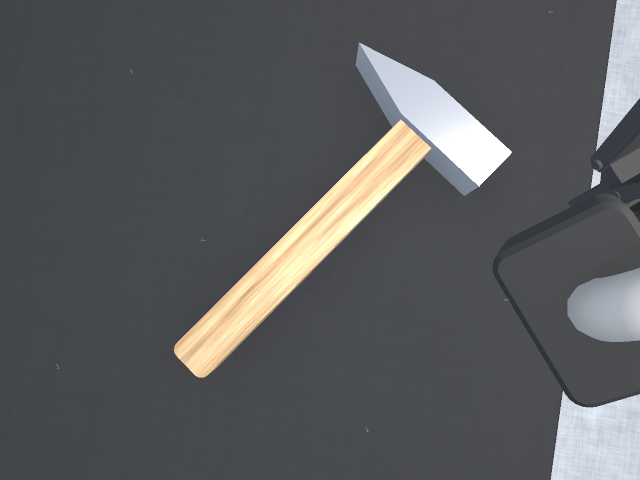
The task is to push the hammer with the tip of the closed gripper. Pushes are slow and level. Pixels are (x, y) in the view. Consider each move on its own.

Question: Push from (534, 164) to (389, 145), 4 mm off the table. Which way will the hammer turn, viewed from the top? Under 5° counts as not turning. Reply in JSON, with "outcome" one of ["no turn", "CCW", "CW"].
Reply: {"outcome": "CW"}

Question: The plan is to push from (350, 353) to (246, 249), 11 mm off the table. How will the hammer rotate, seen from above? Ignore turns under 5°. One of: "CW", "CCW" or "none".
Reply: CW

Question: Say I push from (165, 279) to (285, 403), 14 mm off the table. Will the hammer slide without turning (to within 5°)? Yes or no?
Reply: No

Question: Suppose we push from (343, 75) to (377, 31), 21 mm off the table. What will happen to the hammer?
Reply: It slides, and turns clockwise by about 20° (seen from above).

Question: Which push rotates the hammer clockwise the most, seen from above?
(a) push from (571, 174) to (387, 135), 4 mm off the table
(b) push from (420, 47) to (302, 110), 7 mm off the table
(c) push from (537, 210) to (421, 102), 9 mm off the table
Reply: (a)

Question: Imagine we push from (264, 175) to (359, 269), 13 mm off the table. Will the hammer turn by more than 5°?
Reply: Yes

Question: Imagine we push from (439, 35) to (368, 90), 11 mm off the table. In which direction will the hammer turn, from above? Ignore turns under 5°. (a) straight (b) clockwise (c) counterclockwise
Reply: c
